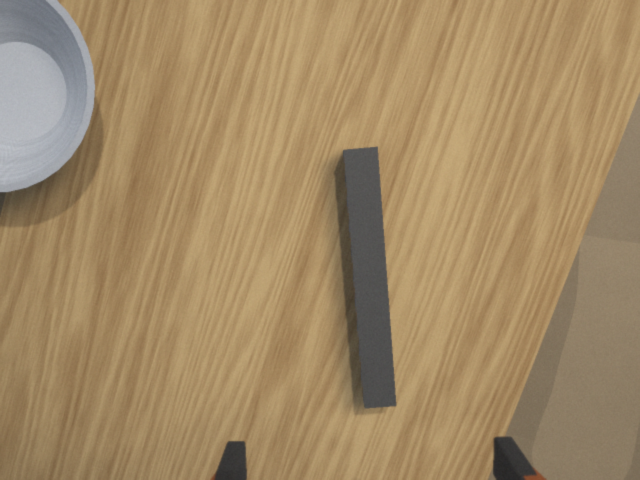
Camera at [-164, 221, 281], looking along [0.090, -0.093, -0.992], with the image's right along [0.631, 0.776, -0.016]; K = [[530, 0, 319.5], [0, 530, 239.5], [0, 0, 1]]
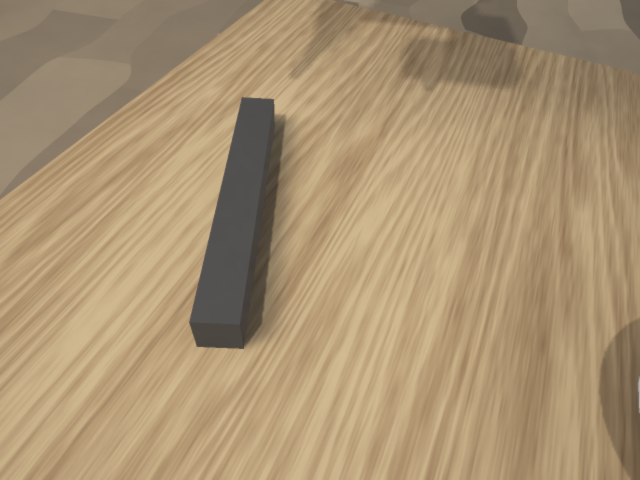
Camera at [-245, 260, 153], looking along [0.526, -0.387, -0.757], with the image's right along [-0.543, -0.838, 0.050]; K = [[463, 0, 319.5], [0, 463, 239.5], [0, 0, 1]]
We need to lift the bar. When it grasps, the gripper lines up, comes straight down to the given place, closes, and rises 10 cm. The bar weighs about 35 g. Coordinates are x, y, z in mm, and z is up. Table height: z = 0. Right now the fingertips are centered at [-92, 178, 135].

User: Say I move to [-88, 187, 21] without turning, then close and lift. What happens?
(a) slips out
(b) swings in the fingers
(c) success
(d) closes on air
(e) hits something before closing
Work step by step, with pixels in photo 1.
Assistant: Open fingertips: [299, 335] and [442, 332]
Their height above the table: 21 mm
Way in: clear.
Between the pads: nothing. They close 4 mm short of it.
Answer: d
